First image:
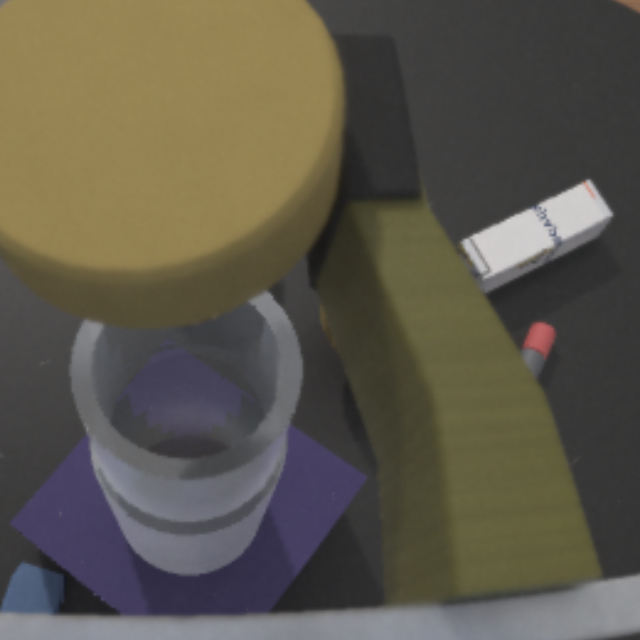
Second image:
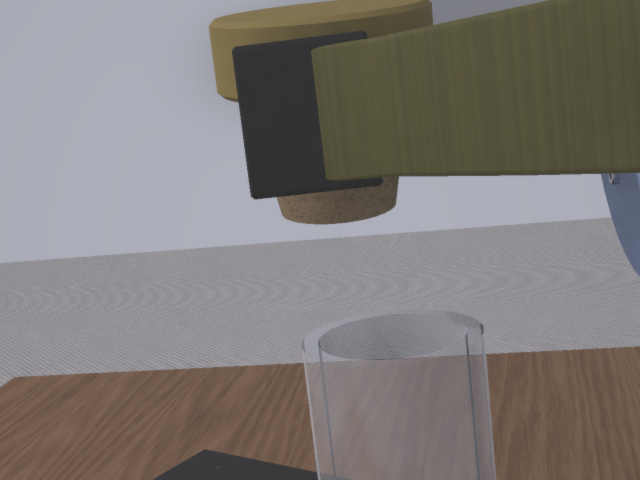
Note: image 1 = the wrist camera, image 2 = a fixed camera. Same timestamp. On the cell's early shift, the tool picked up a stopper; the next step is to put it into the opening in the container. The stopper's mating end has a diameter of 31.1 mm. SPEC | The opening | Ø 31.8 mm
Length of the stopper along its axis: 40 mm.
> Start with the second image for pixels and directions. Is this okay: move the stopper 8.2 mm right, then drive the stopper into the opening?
No. Tilt the stopper's tail end 6° to the far side, pivoting on its lower end. Then make that move, and slide it straight in.
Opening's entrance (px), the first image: (186, 366)
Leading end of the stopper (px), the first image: (181, 247)
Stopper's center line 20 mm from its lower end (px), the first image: (162, 180)
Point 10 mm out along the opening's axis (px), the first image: (185, 346)
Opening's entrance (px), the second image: (391, 335)
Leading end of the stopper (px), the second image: (338, 207)
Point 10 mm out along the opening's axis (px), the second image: (387, 289)
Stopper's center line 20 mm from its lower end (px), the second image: (329, 111)
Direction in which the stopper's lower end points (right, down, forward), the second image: [0.10, 0.95, 0.29]
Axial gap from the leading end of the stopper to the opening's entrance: 28.6 mm
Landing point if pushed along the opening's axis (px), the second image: (353, 339)
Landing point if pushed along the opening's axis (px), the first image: (183, 320)
